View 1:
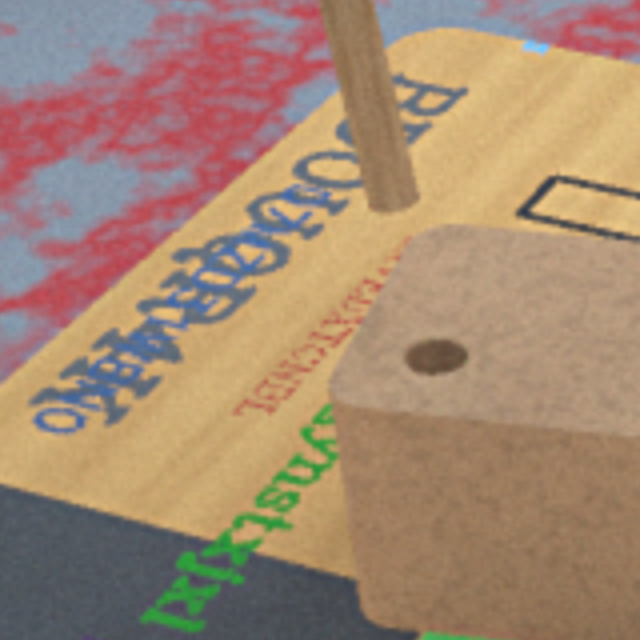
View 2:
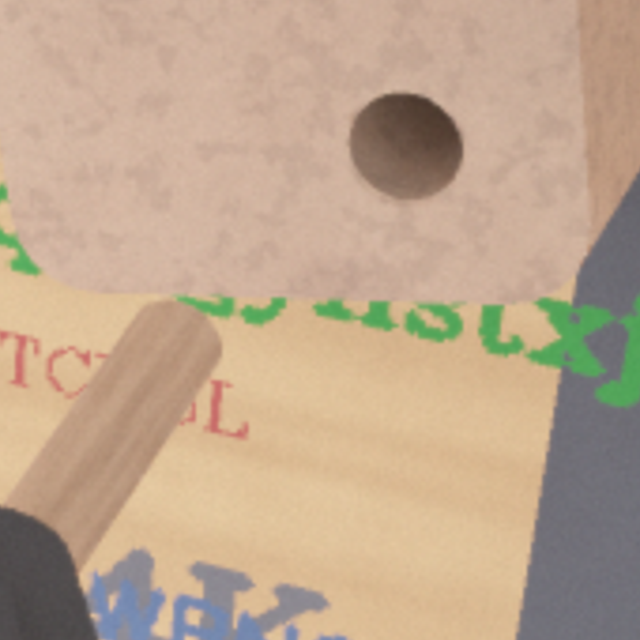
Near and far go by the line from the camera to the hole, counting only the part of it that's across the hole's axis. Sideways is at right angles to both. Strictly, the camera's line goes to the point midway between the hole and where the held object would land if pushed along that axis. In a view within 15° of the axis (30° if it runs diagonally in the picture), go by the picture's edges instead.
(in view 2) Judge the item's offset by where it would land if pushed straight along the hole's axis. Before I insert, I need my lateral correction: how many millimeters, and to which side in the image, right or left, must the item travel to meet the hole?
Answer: 3.6 mm, right
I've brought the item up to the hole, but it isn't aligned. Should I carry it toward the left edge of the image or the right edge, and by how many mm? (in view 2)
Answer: The right edge, 3.6 mm
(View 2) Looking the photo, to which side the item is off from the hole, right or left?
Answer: Left
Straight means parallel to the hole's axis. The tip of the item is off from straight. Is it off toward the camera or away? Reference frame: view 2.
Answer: toward
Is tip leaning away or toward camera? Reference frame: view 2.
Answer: toward
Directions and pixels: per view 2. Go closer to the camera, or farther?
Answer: Closer.
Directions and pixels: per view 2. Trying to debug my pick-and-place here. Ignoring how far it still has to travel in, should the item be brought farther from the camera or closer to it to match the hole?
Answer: Closer
